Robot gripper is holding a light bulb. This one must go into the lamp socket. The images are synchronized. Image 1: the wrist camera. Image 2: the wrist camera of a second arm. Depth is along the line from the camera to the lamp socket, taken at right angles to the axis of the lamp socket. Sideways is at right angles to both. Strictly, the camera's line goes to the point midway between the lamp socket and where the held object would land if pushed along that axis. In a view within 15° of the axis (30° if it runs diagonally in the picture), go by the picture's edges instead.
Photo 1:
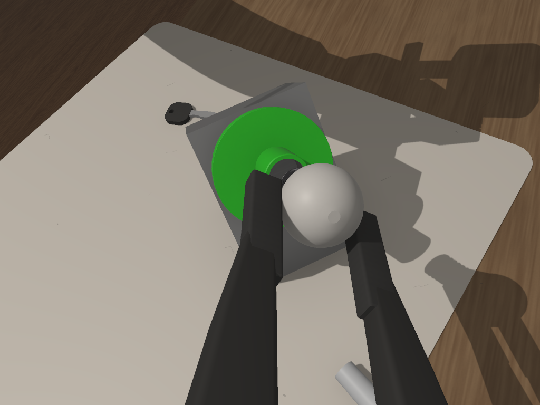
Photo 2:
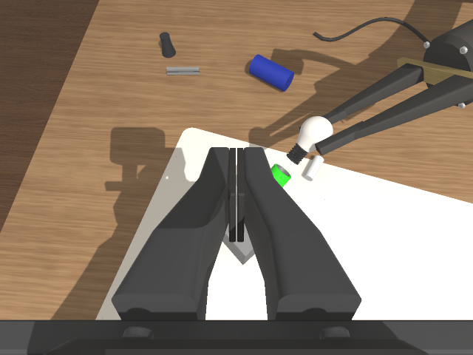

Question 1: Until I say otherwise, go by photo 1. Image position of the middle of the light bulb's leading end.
(297,185)
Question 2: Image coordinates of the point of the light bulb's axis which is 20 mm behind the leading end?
(311,197)
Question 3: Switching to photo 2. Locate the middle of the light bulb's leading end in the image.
(292,159)
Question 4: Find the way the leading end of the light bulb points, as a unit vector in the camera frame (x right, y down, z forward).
[-0.59, 0.73, 0.35]
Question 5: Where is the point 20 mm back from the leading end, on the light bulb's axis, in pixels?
(307,142)
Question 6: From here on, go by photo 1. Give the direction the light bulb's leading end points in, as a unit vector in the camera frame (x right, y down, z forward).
[-0.19, -0.25, 0.95]
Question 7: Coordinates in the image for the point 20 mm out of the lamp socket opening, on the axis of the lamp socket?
(300,188)
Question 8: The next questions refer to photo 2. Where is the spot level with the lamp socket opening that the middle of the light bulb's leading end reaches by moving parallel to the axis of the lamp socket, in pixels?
(283,170)
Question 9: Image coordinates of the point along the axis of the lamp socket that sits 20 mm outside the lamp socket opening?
(298,153)
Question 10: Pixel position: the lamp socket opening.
(283,170)
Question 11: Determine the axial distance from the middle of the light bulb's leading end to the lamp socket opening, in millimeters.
11.9 mm
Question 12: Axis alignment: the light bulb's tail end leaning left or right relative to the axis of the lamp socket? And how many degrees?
0°
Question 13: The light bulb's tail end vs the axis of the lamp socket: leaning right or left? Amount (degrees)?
0°
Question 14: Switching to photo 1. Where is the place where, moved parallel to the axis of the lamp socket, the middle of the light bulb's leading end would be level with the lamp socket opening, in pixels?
(289,179)
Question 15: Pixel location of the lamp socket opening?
(287,177)
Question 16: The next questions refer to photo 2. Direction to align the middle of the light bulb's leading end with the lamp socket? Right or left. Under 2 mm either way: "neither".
neither
